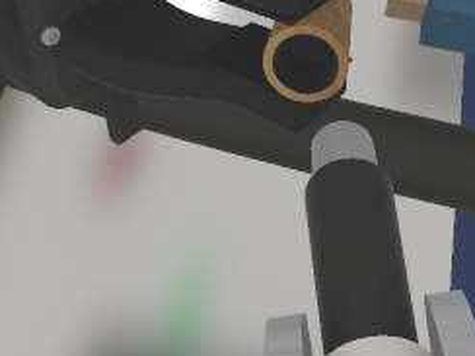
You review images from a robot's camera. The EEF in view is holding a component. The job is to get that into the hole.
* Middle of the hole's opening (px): (305, 64)
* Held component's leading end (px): (341, 146)
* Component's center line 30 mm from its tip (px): (365, 313)
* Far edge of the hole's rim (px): (301, 93)
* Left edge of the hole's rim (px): (272, 59)
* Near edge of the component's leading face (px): (345, 120)
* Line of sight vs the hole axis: 32°

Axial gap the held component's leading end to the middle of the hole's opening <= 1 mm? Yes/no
No
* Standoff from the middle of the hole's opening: 7 mm
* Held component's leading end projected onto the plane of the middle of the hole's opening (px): (343, 119)
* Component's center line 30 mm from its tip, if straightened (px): (330, 309)

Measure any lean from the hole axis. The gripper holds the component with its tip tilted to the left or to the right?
The tip is tilted to the left.

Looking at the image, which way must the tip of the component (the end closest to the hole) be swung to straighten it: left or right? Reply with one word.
right

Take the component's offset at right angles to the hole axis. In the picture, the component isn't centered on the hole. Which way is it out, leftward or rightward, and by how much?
Rightward, 8 mm

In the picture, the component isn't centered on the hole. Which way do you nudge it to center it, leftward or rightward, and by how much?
Leftward, 8 mm

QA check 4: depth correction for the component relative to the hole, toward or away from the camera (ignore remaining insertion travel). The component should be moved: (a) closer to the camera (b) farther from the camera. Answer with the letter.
a

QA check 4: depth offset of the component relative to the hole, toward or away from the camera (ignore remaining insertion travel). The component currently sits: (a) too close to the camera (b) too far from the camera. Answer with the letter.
b
